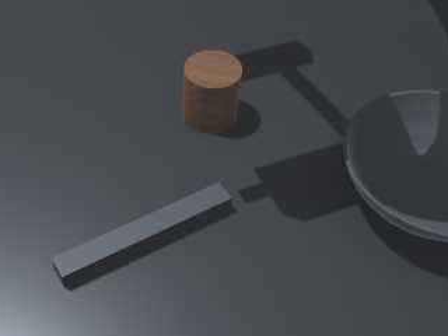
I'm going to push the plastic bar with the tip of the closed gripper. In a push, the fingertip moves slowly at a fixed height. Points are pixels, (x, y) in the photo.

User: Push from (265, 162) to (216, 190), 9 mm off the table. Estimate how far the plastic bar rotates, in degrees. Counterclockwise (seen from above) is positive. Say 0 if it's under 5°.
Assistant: 0
